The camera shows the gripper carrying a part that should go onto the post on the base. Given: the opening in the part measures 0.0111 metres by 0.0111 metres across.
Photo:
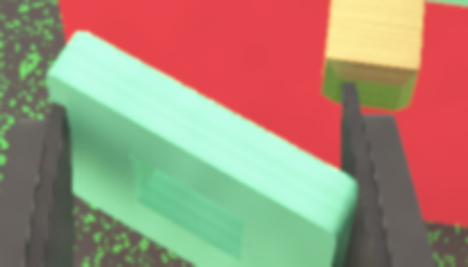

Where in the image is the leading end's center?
(214, 164)
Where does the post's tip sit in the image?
(367, 94)
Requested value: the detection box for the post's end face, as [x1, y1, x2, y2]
[334, 77, 402, 111]
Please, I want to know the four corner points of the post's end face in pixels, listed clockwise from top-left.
(338, 77), (402, 86), (396, 111), (334, 102)
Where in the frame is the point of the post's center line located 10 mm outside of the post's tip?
(358, 200)
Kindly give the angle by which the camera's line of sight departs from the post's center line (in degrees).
67°
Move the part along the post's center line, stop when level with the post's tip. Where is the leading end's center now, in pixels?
(227, 74)
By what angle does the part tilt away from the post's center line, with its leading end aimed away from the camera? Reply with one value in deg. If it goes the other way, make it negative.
1
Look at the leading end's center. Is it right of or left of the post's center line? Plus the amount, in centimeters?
Left, 1.3 cm
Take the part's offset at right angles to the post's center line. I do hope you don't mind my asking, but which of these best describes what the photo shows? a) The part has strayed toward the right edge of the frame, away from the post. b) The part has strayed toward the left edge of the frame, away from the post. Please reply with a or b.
b
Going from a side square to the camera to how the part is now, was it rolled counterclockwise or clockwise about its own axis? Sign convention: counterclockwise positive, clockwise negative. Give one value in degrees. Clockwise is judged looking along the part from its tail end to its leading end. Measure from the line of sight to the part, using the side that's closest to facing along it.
11
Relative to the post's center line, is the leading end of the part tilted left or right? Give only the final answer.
Right
